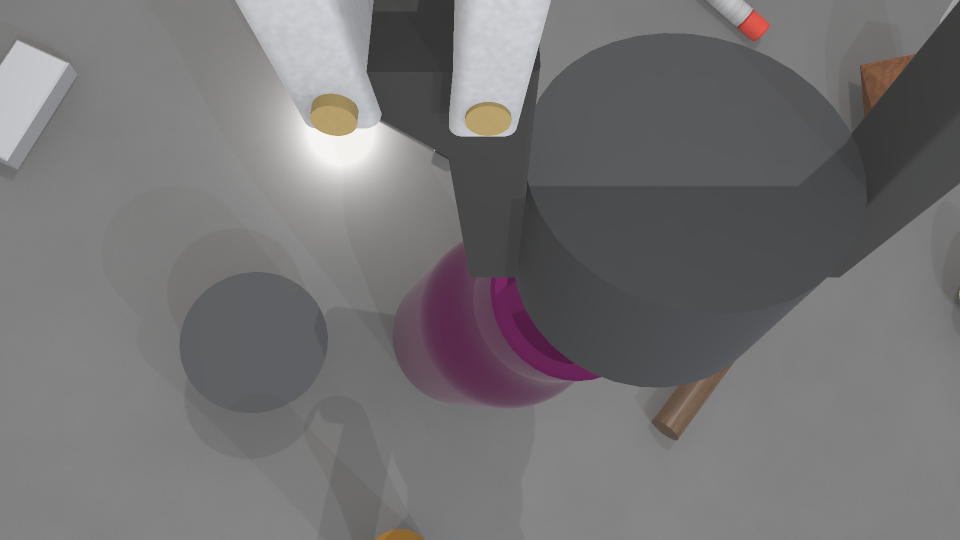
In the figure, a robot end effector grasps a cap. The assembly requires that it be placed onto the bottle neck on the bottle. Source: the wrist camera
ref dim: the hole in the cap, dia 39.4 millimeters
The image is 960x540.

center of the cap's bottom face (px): [641, 263]
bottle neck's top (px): [576, 292]
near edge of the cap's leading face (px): [526, 312]
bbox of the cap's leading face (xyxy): [513, 159, 769, 387]
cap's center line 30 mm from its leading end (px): [691, 160]
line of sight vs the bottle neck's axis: 24°
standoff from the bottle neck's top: 32.7 mm
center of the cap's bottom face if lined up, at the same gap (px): [649, 264]
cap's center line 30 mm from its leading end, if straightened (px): [753, 220]
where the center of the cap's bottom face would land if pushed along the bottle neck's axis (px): [568, 291]

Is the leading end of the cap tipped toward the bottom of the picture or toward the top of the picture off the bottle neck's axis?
down

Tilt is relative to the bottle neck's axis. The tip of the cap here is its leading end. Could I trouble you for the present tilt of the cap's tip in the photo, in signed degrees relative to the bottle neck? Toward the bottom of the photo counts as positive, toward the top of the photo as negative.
+20°

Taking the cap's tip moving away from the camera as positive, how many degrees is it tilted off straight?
8°

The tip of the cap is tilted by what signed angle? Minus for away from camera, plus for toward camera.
-8°

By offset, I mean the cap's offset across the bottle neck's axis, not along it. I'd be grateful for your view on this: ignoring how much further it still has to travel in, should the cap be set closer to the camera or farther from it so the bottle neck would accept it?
farther

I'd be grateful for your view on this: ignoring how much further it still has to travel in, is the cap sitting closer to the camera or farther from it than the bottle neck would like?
closer
